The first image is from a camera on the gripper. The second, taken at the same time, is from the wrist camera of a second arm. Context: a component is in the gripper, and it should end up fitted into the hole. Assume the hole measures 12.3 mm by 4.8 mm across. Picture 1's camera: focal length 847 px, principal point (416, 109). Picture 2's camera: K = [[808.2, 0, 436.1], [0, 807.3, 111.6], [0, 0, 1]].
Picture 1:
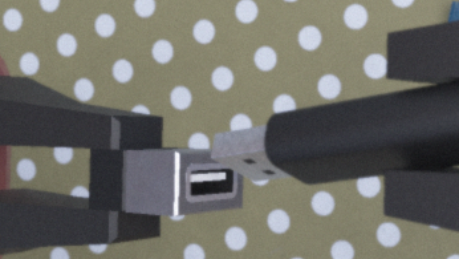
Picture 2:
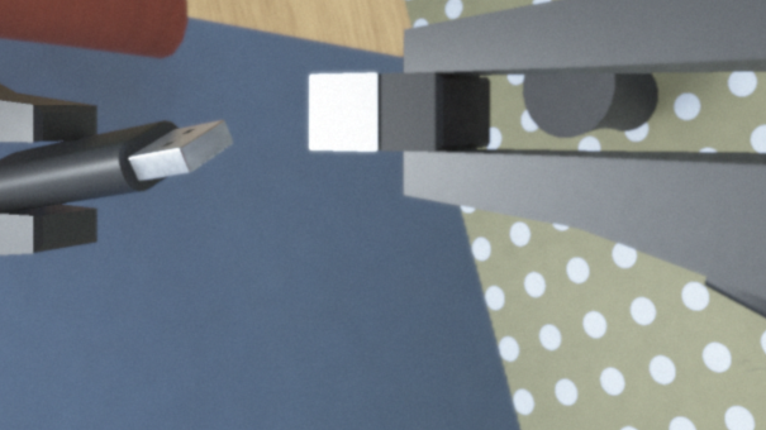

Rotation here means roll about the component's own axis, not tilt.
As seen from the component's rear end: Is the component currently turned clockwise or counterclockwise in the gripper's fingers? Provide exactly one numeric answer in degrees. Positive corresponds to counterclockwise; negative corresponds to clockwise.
-22
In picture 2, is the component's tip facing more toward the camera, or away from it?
Toward
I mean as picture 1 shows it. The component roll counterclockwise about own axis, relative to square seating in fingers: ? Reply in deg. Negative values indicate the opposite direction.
-22
